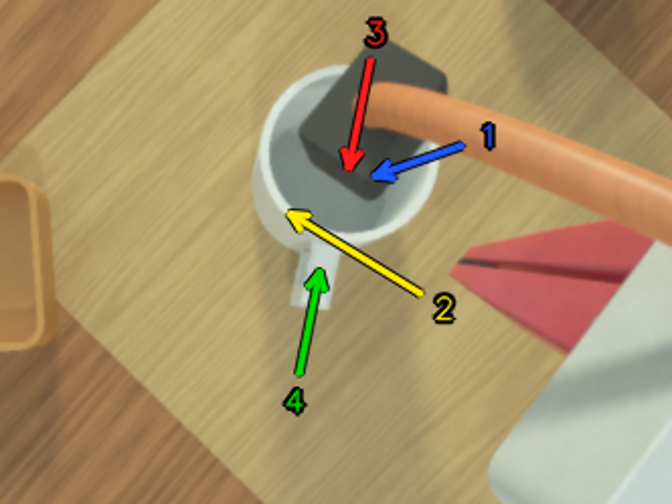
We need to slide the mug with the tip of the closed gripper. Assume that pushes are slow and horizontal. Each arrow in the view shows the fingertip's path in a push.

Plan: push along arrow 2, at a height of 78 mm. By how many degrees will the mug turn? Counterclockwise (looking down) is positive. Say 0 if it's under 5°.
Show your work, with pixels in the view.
The push goes from (420, 293) to (290, 213).
In the view, it goes mostly left.
The center of mass is at (330, 186). Projected to the push's height, it's at (342, 172).
The push's line passes below the center of mass.
Pushing left, below the center of mass, turns it clockwise.
Answer: -31
